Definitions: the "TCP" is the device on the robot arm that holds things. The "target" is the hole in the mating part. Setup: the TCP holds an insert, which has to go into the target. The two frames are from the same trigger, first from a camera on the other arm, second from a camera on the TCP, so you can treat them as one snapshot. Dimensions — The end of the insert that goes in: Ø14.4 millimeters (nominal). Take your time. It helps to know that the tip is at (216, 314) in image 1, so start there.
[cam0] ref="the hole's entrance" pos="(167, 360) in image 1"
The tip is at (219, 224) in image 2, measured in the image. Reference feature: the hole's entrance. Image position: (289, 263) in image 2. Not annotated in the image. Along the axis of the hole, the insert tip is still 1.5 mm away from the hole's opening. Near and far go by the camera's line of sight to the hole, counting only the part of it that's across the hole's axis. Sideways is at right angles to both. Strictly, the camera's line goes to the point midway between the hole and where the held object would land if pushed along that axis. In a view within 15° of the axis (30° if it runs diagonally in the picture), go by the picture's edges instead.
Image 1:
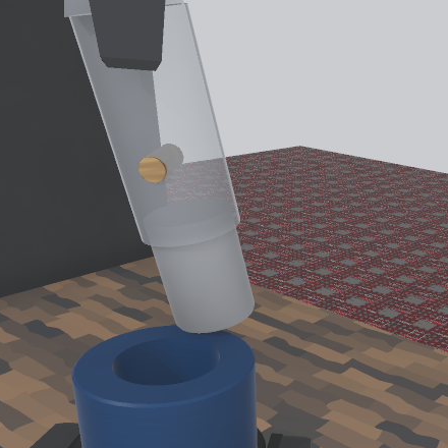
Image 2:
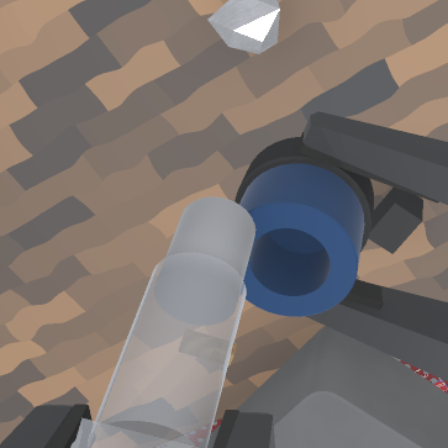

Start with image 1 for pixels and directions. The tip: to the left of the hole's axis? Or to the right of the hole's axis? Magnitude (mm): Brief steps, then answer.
Tip at (216, 314), hole at (167, 360)
Gap along the axis ≈ 1.5 mm
Pushed straight in, it lands at (216, 321)
Its miss has a component of 51.4 px right
Scale that way ≈ 6.09 px/mm
Offset = 51.4 / 6.09 = 8.4 mm
=> right, 8.4 mm

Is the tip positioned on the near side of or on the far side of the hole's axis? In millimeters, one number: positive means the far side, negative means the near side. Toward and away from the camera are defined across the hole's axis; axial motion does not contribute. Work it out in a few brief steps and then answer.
Image 1: tip at (216, 314), hole at (167, 360)
Image 2: tip at (219, 224), hole at (289, 263)
Let g be the gap along the axis, d the offset away from image 1's camera, and s the offset to the right in image 1
s ≈ 8.4 mm
In image 1 it looks 7.5 mm out along the axis: 0.89 g + 0.46 d - 0.02 s = 7.5
In image 2 it looks -15.2 mm across the axis (right is positive): -0.98 d - 0.21 s = -15.2
Solving: g = 1.5 mm, d = 13.7 mm
=> +13.7

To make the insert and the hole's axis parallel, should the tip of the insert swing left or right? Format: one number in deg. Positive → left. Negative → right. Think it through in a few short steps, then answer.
Tip at (216, 314)
30 mm back along its center line: (171, 154)
If it were straight, that would be at (208, 151)
The difference has a component of 37.5 px left
At about 6.43 px/mm, that's 37.5 / 6.43 = 5.8 mm
Its back end leans asin(5.8 / 30) = 11° that way, so its tip points right
=> +11
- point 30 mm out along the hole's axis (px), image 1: (152, 178)
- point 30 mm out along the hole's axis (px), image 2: (262, 356)
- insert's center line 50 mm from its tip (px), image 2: (149, 442)
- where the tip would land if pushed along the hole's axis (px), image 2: (221, 220)

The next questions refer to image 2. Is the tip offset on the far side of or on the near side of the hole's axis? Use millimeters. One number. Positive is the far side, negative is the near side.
-4.1
